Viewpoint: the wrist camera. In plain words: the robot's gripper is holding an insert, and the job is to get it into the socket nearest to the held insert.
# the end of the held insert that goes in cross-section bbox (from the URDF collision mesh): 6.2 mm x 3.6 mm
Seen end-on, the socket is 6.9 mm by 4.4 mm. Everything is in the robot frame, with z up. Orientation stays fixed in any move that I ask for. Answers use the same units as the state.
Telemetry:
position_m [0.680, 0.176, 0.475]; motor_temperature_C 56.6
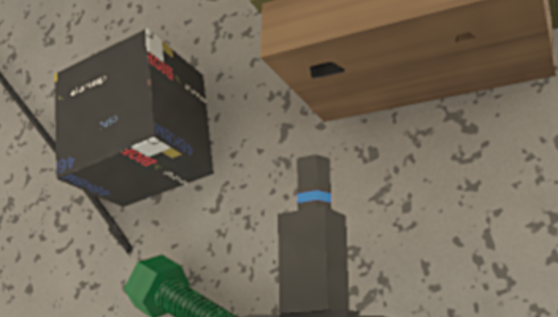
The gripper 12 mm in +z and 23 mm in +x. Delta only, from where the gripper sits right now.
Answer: [0.023, 0.000, 0.012]
